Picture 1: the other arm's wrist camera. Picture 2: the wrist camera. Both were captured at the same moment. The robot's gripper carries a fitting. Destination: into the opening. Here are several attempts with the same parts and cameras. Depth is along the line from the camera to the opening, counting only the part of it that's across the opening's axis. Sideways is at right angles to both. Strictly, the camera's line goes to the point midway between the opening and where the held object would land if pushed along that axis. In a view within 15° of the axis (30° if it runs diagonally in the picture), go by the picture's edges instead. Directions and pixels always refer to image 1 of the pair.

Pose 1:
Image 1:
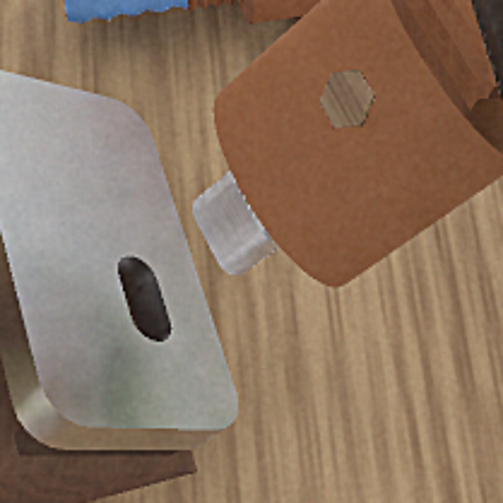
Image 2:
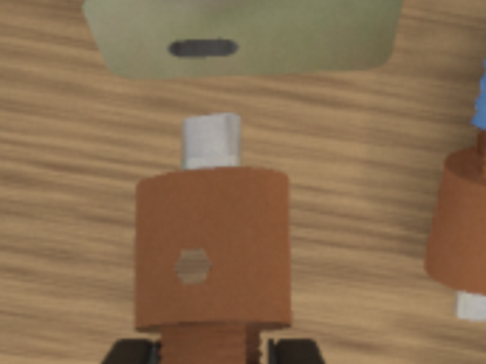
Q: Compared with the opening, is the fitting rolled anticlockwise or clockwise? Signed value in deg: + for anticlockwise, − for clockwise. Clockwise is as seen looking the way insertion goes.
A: 14
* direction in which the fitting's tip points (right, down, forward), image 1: [-0.66, 0.48, 0.58]

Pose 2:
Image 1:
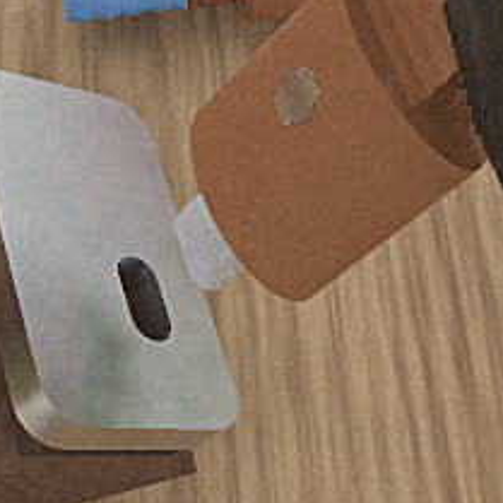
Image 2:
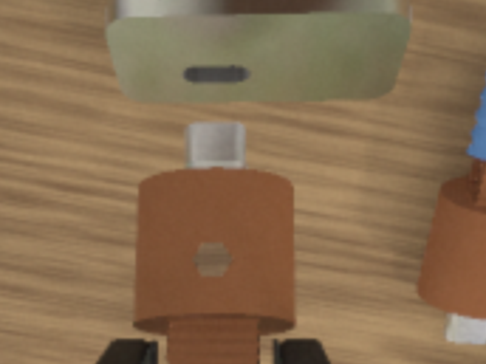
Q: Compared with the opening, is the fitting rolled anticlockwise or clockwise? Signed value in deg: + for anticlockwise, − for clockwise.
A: 0
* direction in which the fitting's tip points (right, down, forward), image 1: [-0.60, 0.49, 0.63]
